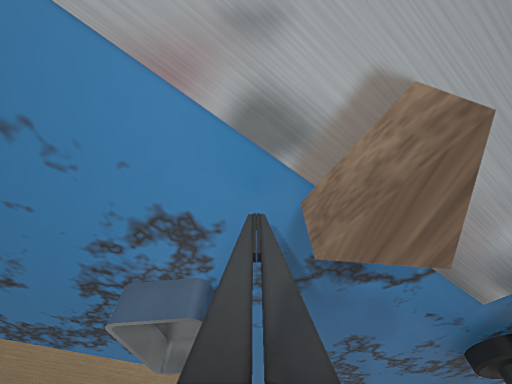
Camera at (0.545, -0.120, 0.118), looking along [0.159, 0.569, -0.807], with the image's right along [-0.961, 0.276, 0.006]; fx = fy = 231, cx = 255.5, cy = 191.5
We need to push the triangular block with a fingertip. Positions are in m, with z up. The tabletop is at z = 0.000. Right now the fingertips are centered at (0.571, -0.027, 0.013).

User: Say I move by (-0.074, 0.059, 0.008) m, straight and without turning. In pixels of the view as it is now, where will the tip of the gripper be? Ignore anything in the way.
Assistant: (384, 265)

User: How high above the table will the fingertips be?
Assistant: 0.021 m

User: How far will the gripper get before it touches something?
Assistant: All the way

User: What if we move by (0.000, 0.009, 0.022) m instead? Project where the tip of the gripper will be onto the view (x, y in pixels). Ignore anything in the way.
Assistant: (261, 255)

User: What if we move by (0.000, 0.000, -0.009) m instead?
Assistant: (256, 208)
